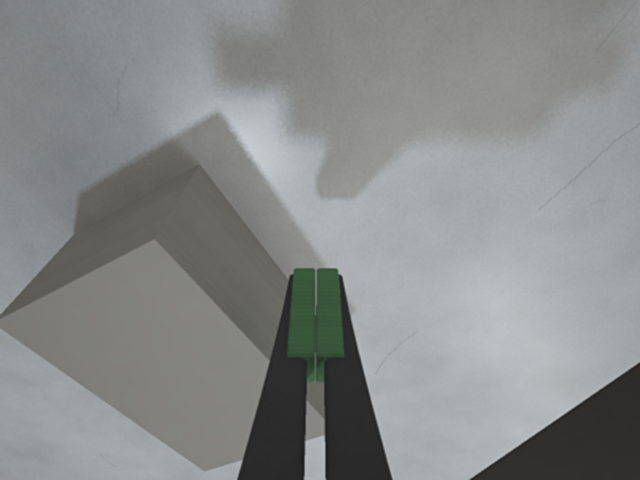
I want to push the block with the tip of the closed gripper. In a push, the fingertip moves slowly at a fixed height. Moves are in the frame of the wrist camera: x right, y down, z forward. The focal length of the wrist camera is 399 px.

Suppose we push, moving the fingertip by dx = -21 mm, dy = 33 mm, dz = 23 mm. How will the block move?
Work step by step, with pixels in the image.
The push goes from (316, 280) to (257, 369).
In the image, it goes mostly down.
The center of mass is at (202, 331). Projected to the push's height, it's at (194, 357).
The push's line passes right of the center of mass.
Pushing down, right of the center of mass, turns it clockwise.
Answer: It slides, and turns clockwise by about 20° (seen from above).

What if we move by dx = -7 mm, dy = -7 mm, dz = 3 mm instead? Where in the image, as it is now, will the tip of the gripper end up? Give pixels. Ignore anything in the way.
(291, 256)

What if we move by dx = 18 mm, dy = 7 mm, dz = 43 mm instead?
(363, 286)

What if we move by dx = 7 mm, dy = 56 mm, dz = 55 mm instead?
(334, 397)
